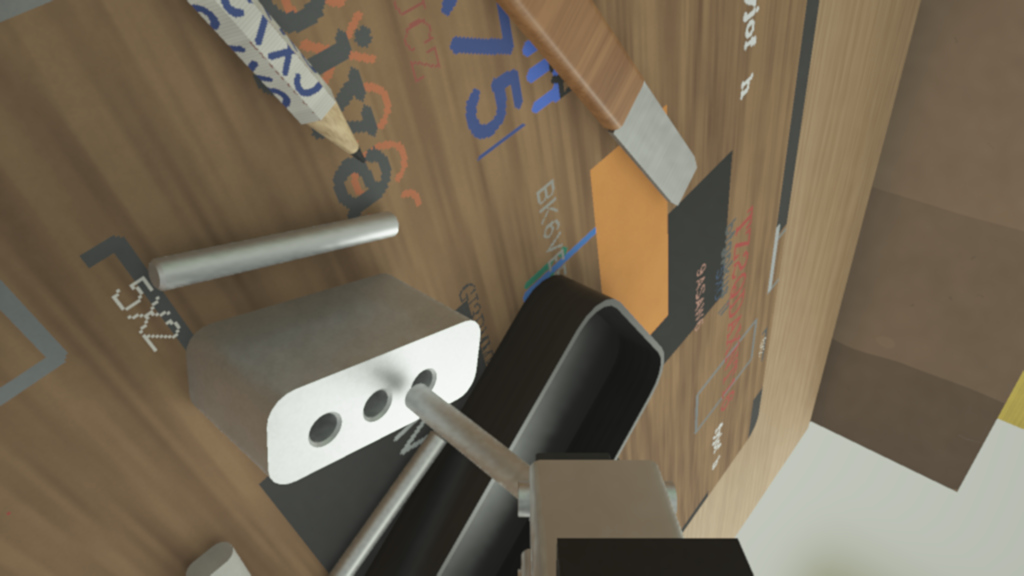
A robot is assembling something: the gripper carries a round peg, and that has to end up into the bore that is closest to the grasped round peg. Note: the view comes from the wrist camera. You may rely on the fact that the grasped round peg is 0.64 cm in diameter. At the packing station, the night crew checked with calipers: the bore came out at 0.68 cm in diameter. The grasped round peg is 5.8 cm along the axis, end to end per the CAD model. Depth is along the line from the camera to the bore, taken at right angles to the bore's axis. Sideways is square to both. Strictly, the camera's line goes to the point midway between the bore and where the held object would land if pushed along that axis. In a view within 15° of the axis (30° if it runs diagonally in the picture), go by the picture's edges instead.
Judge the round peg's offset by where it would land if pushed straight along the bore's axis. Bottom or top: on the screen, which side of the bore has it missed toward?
bottom

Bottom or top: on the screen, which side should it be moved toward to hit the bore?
top

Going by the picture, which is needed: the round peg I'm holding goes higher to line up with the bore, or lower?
higher

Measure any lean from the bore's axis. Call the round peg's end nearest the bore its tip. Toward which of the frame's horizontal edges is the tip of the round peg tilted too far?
Toward the top edge

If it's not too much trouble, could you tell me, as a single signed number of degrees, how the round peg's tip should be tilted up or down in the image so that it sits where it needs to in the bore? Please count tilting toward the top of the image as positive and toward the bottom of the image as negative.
-3°

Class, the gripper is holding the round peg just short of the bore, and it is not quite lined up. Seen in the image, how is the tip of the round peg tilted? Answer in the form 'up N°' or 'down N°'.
up 3°

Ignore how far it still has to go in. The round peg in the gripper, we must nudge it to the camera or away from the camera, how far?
Away from the camera, 3 mm.

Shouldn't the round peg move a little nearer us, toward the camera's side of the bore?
No

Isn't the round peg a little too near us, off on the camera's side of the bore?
Yes

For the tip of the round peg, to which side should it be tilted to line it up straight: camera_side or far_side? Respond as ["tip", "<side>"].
["tip", "camera_side"]
